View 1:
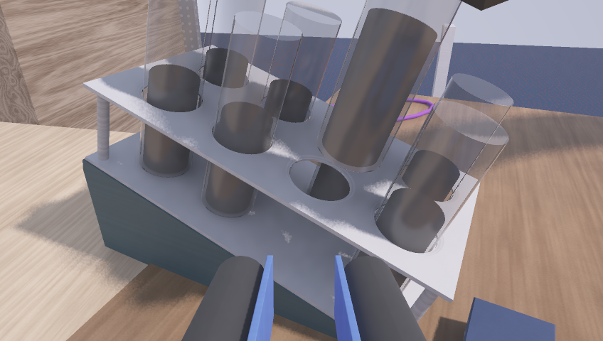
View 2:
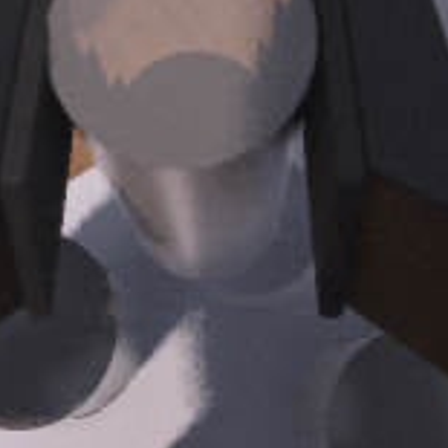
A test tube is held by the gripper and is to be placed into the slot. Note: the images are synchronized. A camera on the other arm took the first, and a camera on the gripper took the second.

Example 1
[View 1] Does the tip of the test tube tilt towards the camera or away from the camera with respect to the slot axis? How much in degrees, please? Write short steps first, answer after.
If it were straight, the test tube would be seen about 60° from end-on
It's seen about 58° from end-on
Its back end leans 60 - 58 = 2° towards the camera, so its tip points away from the camera
=> Away, 2°
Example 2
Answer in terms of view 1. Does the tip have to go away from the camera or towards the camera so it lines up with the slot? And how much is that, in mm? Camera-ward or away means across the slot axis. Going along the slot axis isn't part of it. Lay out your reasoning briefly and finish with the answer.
Tip at (348, 151), slot at (320, 177)
Gap along the axis ≈ 19.9 mm
Pushed straight in, it lands at (331, 191)
Its miss has a component of 8.8 px towards the camera
Scale that way ≈ 1.44 px/mm
Offset = 8.8 / 1.44 = 6.1 mm
=> Away, 6.1 mm
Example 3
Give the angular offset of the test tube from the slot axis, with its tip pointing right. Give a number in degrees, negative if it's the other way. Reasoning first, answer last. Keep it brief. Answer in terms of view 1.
Tip at (348, 151)
50 mm back along its center line: (404, 20)
If it were straight, that would be at (405, 19)
The difference has a component of 1.3 px left
At about 3.36 px/mm, that's 1.3 / 3.36 = 0.4 mm
Its back end leans asin(0.4 / 50) = 0° that way
=> 0
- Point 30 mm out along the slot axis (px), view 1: (345, 115)
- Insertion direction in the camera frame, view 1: [-0.28, 0.77, 0.57]
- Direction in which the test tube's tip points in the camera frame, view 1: [-0.26, 0.76, 0.60]
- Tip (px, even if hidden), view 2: (205, 202)
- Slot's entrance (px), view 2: (252, 220)
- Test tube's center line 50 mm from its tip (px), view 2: (195, 130)
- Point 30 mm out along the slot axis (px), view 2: (258, 194)
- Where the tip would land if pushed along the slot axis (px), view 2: (206, 218)
